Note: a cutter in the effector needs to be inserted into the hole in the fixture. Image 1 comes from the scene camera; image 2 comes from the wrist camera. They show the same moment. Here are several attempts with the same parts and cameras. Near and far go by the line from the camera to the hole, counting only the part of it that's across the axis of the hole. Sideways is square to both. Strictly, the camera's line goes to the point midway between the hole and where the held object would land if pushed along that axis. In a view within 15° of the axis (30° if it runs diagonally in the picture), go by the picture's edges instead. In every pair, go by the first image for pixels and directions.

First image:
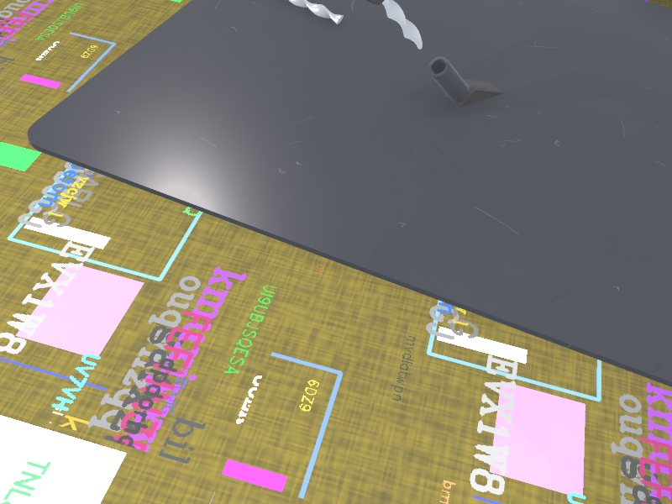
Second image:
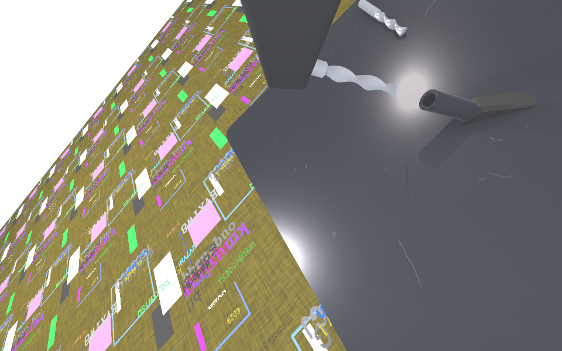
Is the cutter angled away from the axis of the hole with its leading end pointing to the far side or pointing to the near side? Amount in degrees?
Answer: 0.0°
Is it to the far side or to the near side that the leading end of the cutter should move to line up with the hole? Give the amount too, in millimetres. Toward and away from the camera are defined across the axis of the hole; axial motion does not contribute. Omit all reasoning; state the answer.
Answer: 0.0 mm
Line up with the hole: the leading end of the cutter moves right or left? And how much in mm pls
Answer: 0.0 mm
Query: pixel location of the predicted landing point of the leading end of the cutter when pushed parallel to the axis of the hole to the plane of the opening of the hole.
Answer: (438,66)

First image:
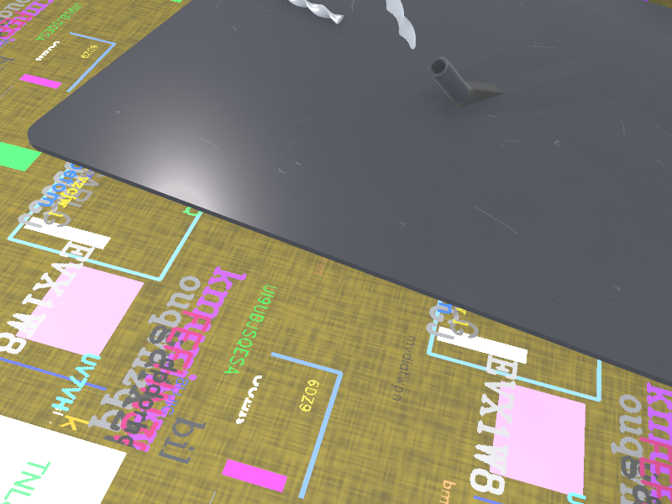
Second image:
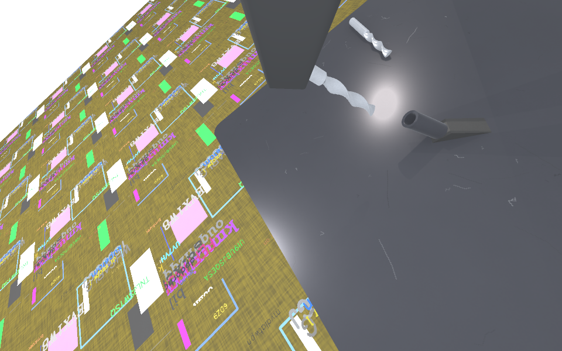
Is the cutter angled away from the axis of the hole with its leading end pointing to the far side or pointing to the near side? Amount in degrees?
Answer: 1.1° to the near side
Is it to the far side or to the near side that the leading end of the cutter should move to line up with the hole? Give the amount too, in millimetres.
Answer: 2.4 mm to the far side
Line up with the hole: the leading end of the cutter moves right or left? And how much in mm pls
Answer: 2.3 mm right
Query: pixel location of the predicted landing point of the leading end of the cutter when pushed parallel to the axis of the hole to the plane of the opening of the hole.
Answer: (436,72)

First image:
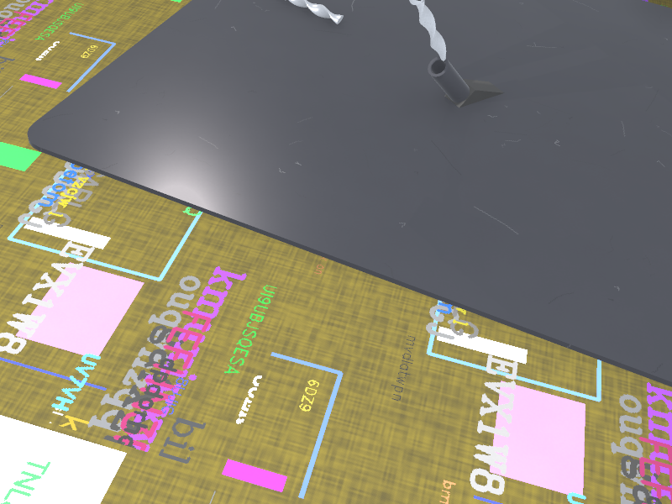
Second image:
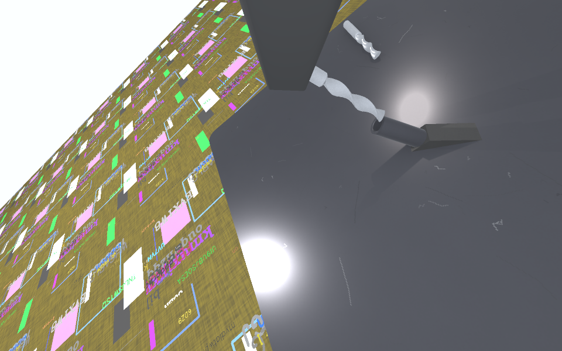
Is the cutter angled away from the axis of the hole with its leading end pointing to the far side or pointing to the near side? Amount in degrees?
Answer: 4.7° to the near side
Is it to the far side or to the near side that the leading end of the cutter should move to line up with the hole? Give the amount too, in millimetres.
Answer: 2.2 mm to the near side
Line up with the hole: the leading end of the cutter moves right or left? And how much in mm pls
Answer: 4.8 mm left
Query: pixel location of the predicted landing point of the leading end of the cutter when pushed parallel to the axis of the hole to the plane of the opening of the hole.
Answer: (443,56)

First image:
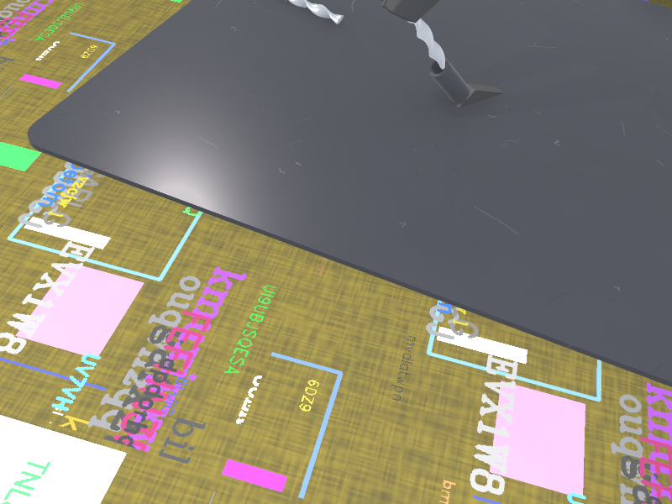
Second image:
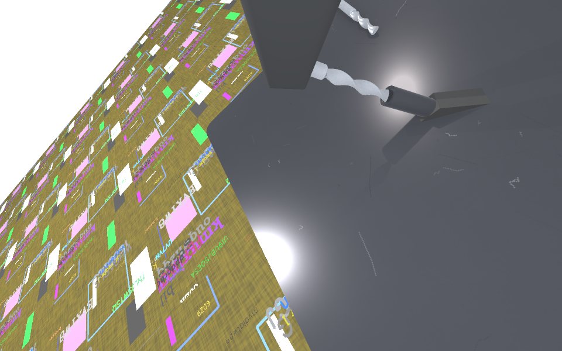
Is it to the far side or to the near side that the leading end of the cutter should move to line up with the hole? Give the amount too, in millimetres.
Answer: 2.4 mm to the far side
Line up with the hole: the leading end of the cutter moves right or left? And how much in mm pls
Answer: 2.3 mm left
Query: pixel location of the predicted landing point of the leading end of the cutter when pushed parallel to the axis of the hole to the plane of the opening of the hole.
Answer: (444,66)

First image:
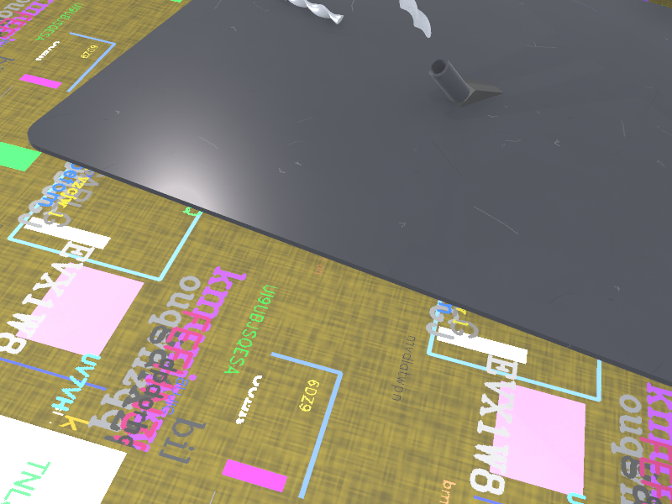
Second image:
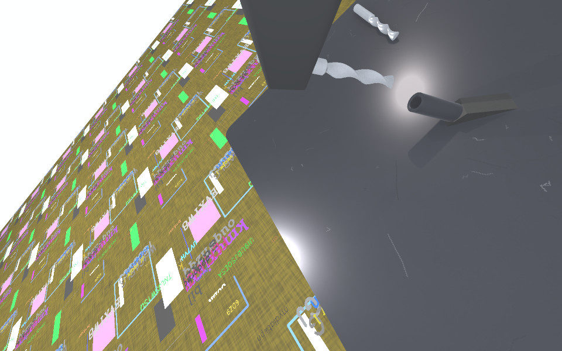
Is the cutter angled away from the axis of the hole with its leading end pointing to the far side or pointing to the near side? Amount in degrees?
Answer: 5.5° to the far side
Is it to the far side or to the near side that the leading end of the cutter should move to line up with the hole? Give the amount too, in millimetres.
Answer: 2.4 mm to the near side
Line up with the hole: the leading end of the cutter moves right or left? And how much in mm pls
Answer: 6.0 mm left
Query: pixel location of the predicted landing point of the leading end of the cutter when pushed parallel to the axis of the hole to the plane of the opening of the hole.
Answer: (445,54)

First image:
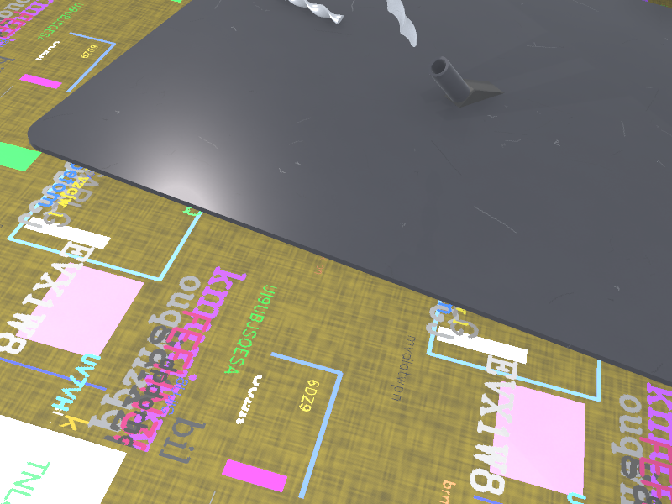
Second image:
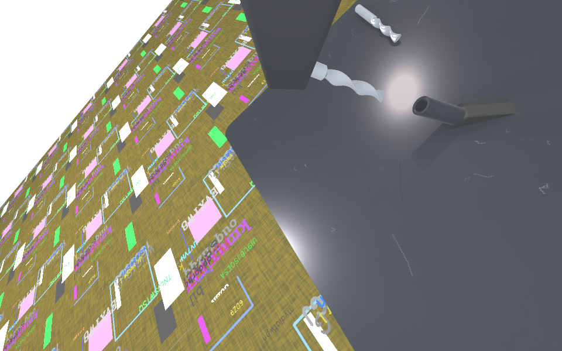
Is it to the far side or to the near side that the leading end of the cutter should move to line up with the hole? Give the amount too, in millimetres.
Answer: 0.2 mm to the far side
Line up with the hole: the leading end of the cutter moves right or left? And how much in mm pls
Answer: 1.4 mm right
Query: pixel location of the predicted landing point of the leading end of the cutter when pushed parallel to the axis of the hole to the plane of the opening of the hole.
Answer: (436,68)
